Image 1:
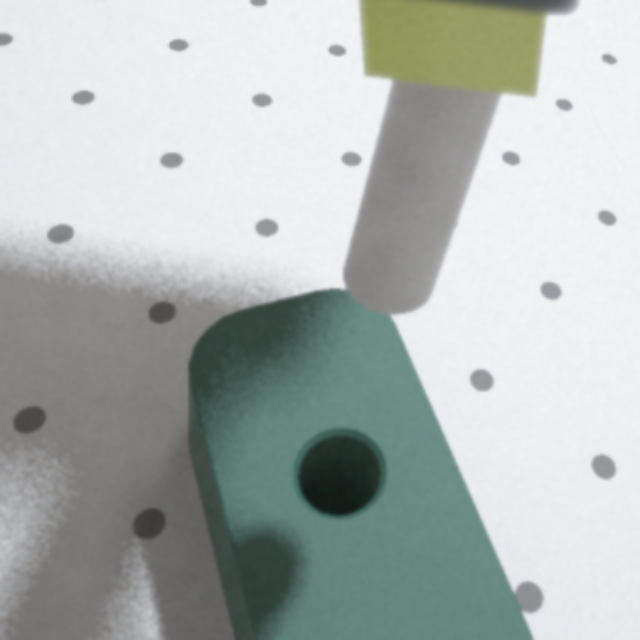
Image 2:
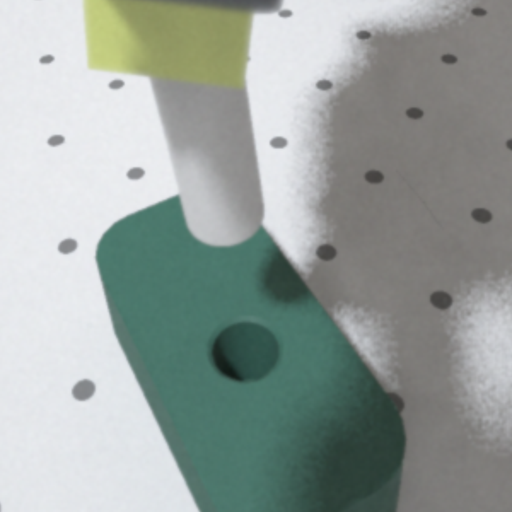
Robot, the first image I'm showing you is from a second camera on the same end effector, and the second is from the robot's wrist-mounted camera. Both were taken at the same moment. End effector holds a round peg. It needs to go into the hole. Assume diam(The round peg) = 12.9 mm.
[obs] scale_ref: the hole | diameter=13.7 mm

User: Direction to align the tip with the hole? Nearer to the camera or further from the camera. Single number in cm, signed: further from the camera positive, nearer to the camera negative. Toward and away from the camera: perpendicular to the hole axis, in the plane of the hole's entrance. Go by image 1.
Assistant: -0.53
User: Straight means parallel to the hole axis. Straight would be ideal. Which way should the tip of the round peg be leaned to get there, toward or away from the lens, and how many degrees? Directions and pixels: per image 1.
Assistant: Away from the lens, 6°
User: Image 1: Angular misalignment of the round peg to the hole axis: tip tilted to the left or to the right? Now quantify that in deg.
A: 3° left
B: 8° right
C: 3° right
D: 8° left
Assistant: A
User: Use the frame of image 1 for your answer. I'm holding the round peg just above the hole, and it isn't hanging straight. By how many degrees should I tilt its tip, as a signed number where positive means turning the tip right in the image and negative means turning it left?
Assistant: 3°
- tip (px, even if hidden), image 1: [387, 284]
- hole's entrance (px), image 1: [340, 472]
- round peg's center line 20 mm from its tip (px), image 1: [419, 178]
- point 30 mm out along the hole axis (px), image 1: [362, 375]
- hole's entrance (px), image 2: [245, 348]
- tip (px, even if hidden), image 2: [226, 217]
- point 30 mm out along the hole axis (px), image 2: [236, 251]
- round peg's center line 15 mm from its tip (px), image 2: [214, 158]
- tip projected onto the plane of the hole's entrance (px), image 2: [241, 371]
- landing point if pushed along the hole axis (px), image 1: [350, 442]
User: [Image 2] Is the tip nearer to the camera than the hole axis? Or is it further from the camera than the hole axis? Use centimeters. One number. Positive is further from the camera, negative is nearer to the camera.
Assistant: -0.52
